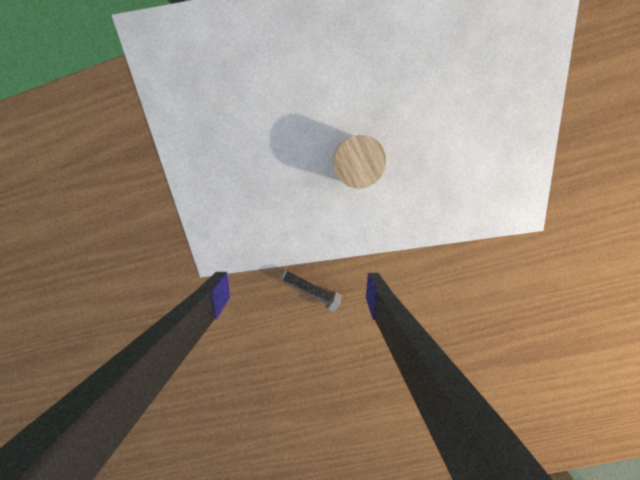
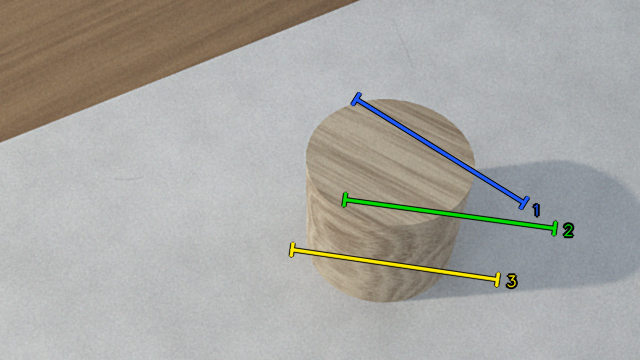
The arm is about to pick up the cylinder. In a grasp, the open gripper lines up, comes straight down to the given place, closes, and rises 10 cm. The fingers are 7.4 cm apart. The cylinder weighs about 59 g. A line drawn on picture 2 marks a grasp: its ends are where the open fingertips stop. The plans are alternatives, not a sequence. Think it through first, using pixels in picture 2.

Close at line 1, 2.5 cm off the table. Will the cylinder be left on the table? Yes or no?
Open fingertips: (356, 99) and (524, 202)
Way in: clear.
The fingers overlap it by 2.0 cm from their tips.
They meet a corner or a slope.
That's too steep for friction to hold.
Answer: Yes

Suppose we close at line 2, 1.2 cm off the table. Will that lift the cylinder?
Open fingertips: (344, 199) and (554, 228)
Way in: a finger hits the cylinder at (344, 155).
Answer: No.
